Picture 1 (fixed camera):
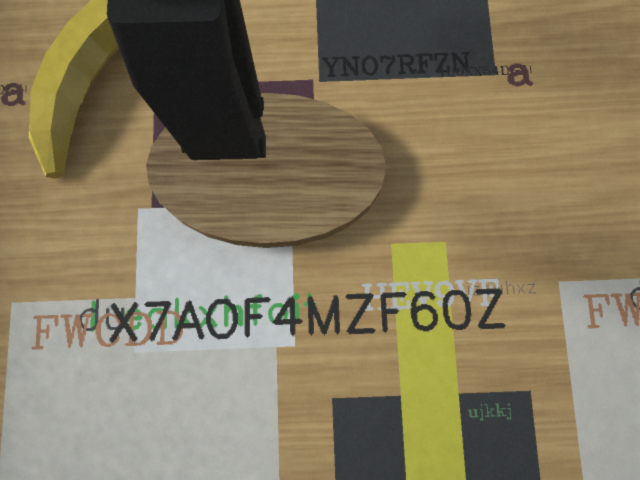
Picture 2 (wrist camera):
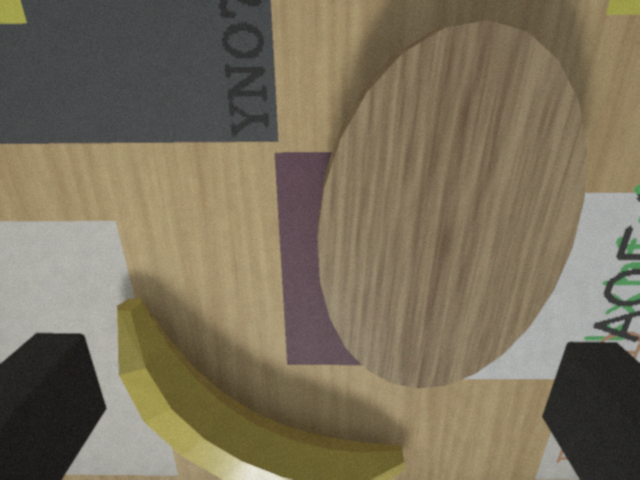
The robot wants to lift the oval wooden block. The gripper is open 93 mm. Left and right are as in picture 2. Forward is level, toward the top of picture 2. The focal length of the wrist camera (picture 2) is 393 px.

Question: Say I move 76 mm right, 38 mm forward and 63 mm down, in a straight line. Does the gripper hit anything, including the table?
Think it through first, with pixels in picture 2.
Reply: Path of the gripper's tip: (323, 377) to (572, 135)
Height above the table: 73 mm to 10 mm
After 98 mm, a finger hits the oval wooden block at (408, 111).
Answer: Yes.
